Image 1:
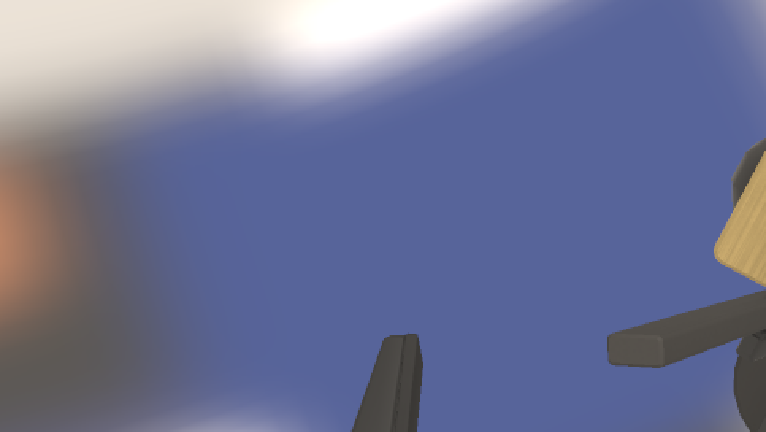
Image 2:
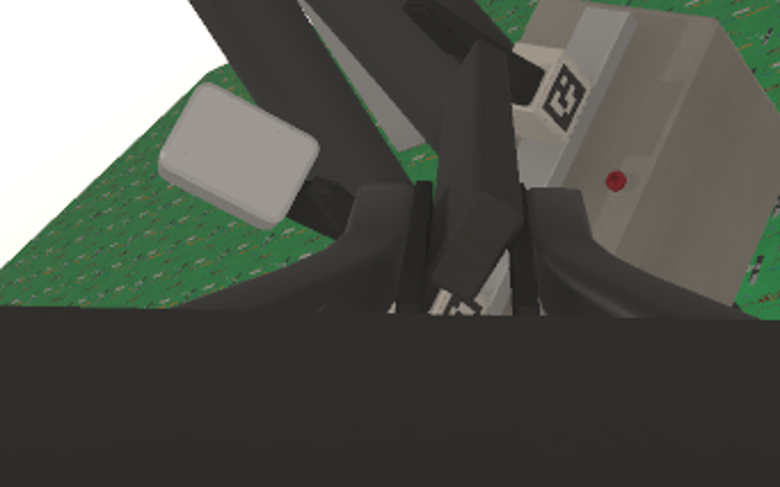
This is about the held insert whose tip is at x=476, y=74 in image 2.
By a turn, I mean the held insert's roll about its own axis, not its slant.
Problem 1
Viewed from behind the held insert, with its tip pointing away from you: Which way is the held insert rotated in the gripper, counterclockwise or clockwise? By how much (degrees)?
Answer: 29° clockwise
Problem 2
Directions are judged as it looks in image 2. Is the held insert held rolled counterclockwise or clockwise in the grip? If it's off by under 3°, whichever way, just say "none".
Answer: Clockwise
